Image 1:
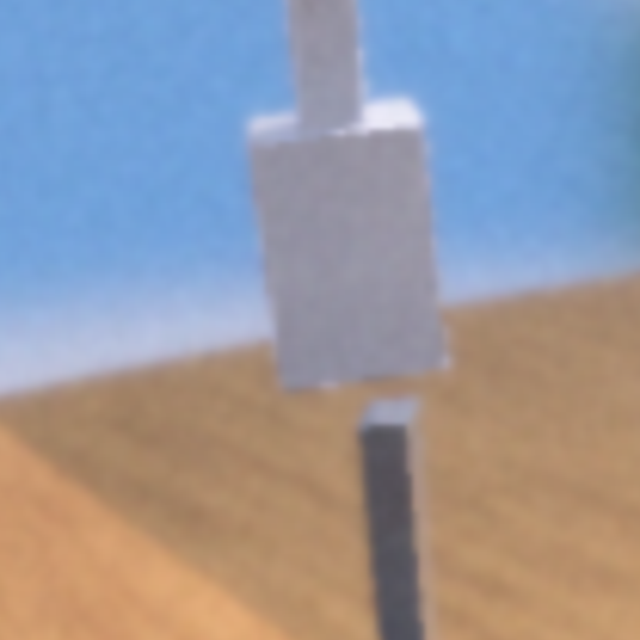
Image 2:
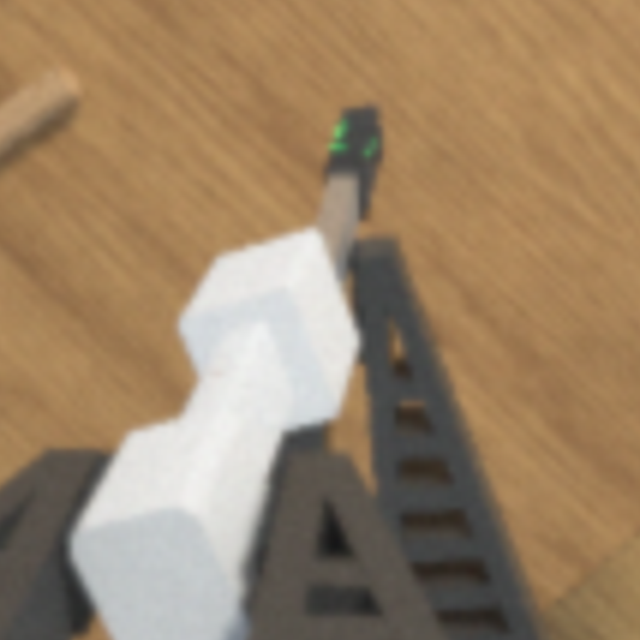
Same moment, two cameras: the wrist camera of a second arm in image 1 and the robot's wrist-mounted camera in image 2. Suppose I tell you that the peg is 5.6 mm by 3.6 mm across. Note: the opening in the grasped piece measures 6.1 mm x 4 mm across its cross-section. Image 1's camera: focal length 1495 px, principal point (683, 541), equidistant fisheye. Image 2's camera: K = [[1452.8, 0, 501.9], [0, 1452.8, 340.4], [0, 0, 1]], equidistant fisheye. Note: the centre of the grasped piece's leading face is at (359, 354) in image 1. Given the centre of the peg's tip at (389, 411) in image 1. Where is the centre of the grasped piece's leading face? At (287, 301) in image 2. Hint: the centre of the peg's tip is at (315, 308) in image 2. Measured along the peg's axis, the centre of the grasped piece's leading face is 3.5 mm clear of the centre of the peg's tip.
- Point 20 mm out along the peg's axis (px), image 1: (371, 131)
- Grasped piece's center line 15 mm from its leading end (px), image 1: (334, 148)
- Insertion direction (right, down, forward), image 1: [0.00, 0.91, 0.42]
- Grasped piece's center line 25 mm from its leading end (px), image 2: (242, 404)
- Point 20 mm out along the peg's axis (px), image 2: (294, 386)
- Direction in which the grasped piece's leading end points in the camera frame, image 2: [0.03, -0.39, 0.92]
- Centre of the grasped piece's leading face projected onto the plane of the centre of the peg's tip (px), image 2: (291, 289)
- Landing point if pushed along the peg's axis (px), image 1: (362, 401)
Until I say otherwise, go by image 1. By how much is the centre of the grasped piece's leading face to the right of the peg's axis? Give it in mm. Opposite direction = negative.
-1.8
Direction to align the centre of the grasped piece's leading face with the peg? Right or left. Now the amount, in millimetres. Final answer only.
1.8 mm right
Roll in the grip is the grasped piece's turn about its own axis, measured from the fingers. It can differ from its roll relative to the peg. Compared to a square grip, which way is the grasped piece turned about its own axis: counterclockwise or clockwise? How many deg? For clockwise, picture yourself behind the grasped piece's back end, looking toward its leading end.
18 deg counterclockwise
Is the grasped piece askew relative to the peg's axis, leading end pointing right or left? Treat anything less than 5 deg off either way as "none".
none
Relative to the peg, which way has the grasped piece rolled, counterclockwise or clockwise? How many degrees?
15 deg counterclockwise
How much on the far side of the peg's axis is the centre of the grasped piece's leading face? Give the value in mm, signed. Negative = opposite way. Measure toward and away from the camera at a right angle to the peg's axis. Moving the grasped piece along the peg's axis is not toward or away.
+2.7
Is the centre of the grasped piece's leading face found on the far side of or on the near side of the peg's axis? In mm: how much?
2.7 mm to the far side
